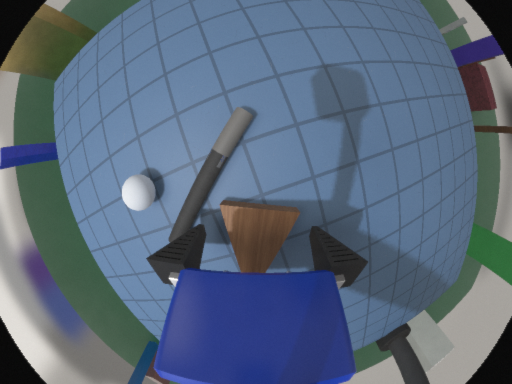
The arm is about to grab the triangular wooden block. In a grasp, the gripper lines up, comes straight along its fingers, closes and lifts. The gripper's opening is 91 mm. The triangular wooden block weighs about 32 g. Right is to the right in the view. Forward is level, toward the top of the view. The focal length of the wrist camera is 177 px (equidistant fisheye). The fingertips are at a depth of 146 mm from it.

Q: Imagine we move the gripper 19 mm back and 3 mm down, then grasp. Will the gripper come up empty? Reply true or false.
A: true

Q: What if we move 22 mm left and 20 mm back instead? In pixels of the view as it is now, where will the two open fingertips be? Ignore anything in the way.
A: [185, 247] and [284, 252]

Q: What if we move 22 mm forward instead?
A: [202, 205] and [312, 206]

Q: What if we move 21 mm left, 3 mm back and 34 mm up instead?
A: [166, 250] and [292, 256]
